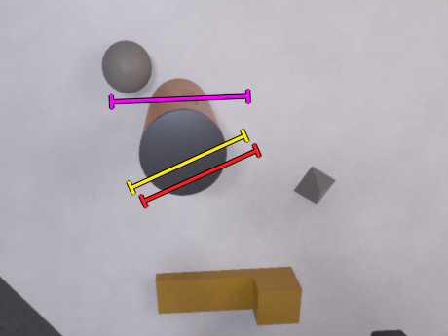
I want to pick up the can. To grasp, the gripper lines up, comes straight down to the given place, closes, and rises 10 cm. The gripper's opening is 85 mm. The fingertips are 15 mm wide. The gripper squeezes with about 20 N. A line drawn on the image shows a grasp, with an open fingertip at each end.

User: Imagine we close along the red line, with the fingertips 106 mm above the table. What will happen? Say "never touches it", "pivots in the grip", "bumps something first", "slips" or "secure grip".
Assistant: slips
